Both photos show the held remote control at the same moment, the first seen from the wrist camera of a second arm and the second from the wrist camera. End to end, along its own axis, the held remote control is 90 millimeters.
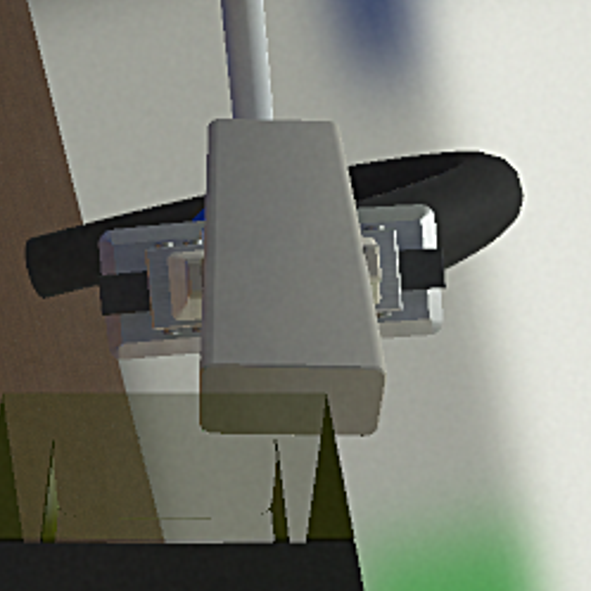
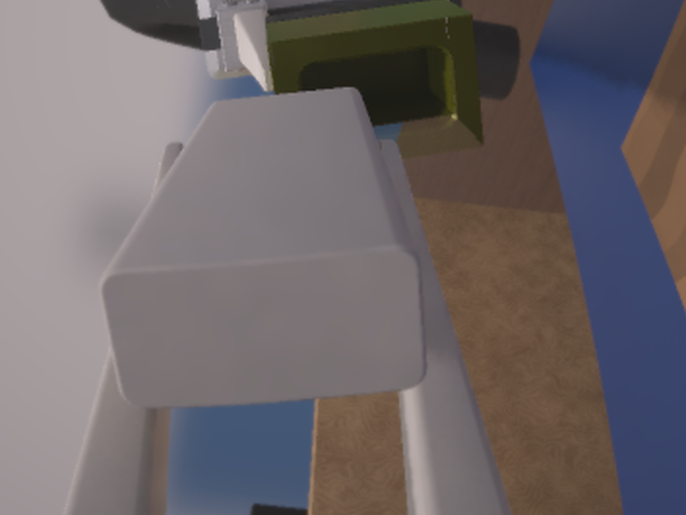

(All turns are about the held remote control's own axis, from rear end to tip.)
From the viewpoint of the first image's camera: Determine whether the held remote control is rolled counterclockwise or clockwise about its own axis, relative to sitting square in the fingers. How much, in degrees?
5.5 deg clockwise
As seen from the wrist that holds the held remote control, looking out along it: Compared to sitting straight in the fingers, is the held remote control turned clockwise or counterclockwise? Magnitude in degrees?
5.5 deg counterclockwise
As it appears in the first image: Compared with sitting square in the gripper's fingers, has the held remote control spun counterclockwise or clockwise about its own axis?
Clockwise
